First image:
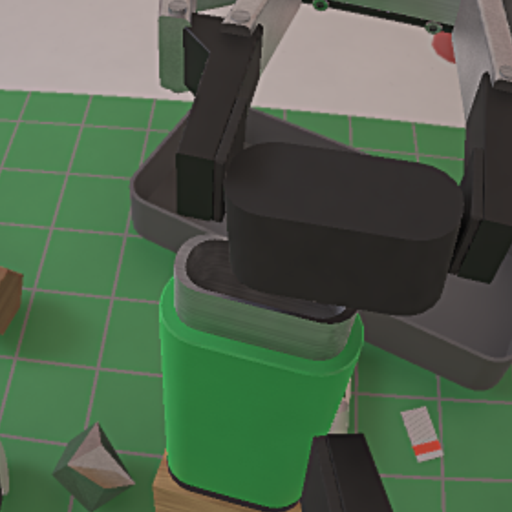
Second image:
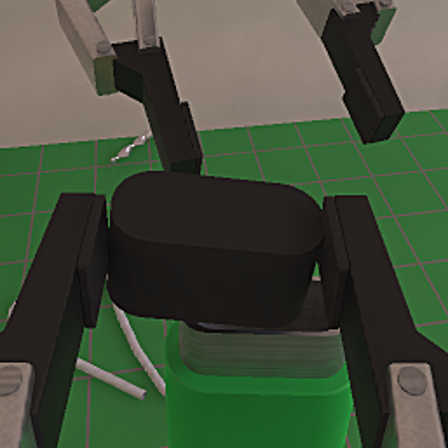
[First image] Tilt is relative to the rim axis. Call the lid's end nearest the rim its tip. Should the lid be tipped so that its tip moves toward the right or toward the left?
Its tip should move toward the left.

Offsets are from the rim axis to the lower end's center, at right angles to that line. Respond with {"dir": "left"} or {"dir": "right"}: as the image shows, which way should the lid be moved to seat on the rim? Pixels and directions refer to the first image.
{"dir": "left"}
